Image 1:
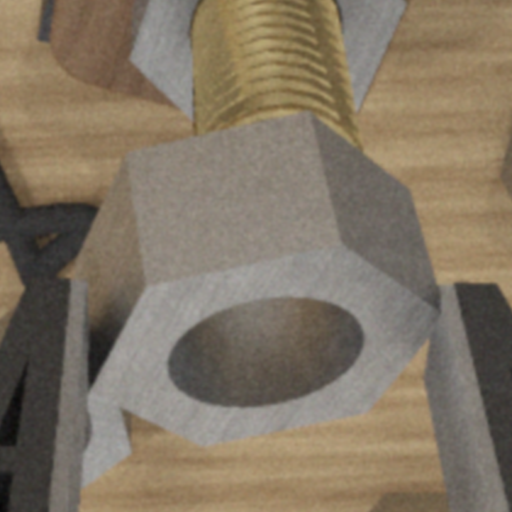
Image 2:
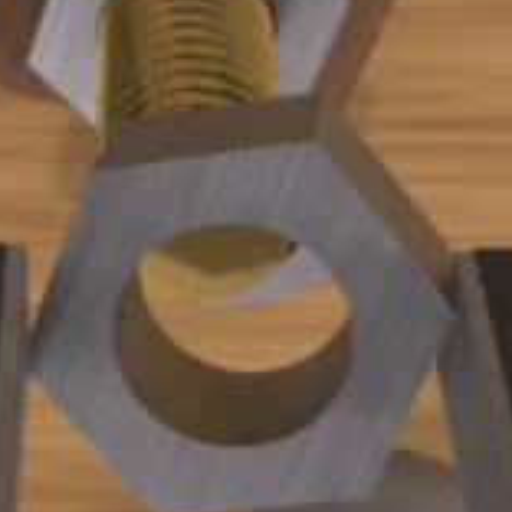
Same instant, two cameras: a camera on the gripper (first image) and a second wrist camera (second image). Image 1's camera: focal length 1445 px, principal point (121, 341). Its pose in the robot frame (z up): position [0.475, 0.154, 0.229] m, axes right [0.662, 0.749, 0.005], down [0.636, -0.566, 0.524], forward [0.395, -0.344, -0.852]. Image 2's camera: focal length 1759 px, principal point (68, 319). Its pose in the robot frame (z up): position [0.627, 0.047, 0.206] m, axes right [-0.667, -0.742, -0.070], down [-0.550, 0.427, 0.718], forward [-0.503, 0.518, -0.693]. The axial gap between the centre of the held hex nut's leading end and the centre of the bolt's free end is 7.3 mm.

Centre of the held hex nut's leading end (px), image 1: (239, 224)
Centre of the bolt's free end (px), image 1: (280, 187)
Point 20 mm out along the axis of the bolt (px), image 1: (291, 295)
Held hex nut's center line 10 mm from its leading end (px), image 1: (254, 299)
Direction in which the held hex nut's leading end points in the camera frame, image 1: [-0.11, -0.83, 0.55]
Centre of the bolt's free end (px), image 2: (193, 226)
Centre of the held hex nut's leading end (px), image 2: (247, 271)
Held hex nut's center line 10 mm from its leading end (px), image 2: (238, 309)
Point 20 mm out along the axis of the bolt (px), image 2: (199, 359)
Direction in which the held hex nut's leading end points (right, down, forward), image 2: [0.17, -0.36, 0.92]
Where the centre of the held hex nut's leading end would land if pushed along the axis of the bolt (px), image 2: (244, 225)
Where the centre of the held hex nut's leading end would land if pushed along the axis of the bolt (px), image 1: (237, 188)

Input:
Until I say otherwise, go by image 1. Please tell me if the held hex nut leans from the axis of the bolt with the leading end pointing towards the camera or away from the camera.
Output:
Towards

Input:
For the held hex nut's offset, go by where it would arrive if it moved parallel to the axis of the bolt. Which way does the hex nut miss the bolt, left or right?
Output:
left

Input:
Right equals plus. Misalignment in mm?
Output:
-4.8 mm

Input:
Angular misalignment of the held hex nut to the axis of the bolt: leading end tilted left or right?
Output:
Left

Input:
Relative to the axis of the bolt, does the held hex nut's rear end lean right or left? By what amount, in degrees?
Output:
6° right
